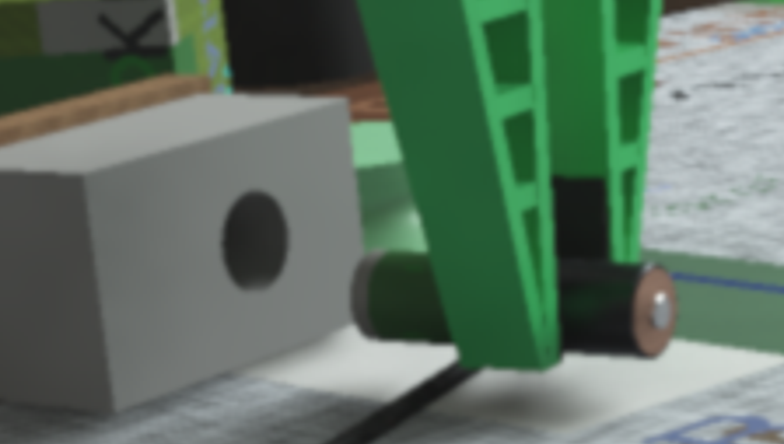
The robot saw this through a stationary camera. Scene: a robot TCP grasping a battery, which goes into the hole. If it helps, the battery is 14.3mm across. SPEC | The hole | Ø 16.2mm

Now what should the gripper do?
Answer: Swing the battery's back end 5° towards the camera, pivoting on its tip. Shift the battery 7 mm up in the image and 2 mm towards the camera. Then guide it straight in.
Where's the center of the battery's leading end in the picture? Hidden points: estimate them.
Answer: (373,295)
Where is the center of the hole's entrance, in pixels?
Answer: (255,242)
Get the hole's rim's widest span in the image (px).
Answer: 103 px
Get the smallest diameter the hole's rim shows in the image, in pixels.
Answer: 67 px
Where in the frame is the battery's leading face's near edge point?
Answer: (348,293)
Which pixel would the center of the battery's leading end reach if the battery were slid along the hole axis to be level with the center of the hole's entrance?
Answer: (261,286)
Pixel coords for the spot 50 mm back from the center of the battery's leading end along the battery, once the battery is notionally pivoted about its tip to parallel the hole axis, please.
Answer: (639,315)
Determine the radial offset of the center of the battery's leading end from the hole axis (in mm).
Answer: 7 mm
